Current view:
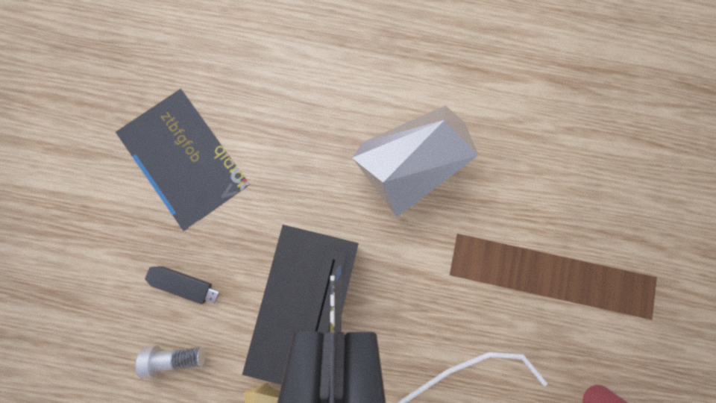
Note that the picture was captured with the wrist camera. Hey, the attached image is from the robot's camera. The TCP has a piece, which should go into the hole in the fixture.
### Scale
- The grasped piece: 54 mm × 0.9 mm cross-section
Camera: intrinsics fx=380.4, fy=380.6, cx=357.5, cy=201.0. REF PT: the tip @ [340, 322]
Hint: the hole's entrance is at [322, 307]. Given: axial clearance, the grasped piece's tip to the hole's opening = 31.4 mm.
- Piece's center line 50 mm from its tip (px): [336, 349]
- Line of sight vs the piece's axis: 10°
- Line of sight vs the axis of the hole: 9°
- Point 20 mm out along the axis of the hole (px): [319, 313]
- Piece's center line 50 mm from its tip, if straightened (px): [336, 349]
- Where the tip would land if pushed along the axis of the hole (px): [342, 312]
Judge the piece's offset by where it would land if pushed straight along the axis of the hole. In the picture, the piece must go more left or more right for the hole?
More left
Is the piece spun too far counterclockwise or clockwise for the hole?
Counterclockwise
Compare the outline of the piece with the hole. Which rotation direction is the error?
Counterclockwise
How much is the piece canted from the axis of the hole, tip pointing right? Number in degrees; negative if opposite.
0
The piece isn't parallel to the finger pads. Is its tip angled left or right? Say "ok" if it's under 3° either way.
ok
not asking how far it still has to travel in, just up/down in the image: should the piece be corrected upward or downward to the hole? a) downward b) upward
b
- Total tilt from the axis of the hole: 0°
